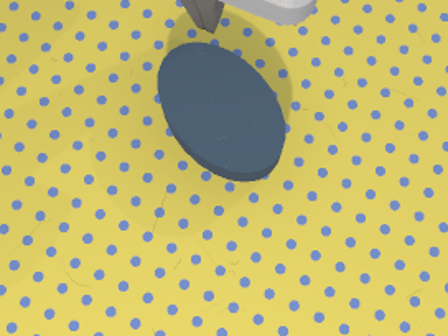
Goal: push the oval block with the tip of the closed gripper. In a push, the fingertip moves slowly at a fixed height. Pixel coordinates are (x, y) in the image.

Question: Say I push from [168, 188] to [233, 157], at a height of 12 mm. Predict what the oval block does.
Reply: It slides, and turns counterclockwise by about 25° (seen from above).
